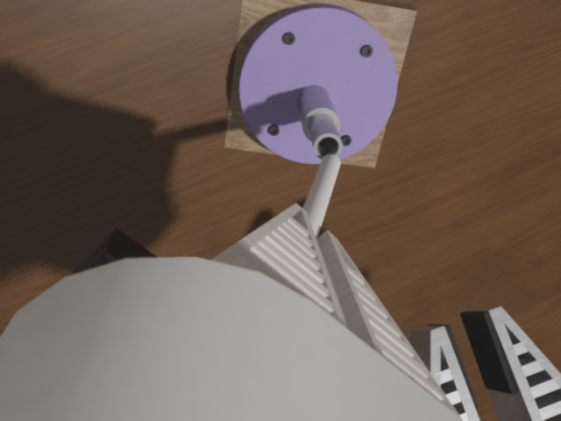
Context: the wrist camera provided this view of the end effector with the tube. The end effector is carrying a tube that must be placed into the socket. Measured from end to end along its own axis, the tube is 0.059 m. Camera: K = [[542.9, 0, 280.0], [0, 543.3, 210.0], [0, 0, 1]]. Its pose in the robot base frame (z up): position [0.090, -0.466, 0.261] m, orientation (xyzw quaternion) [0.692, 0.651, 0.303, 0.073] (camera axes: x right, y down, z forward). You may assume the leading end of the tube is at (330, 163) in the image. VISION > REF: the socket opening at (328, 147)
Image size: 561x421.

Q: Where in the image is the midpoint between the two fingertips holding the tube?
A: (305, 231)
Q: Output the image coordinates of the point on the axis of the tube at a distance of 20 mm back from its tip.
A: (322, 188)
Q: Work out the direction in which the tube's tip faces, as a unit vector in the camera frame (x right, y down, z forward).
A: [0.21, -0.45, 0.87]
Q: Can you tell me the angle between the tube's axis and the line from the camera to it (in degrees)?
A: 23
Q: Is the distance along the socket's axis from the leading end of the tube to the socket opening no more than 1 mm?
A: yes
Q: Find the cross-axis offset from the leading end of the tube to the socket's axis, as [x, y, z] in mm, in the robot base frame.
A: [-5.2, -1.1, -0.5]
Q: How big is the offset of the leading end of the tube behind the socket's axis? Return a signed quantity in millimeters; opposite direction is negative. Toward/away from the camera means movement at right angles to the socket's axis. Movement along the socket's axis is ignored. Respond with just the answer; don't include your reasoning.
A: 5.3
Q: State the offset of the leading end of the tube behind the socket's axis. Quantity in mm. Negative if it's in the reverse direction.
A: 5.3
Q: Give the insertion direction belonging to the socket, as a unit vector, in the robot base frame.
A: [0.04, 0.28, -0.96]
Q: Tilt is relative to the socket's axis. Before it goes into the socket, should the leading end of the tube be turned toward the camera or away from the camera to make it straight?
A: toward
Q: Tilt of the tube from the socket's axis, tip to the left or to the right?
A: right
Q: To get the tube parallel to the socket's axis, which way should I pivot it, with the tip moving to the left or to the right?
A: left
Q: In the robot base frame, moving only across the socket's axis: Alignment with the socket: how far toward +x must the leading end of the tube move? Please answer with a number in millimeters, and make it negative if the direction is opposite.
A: -5.2
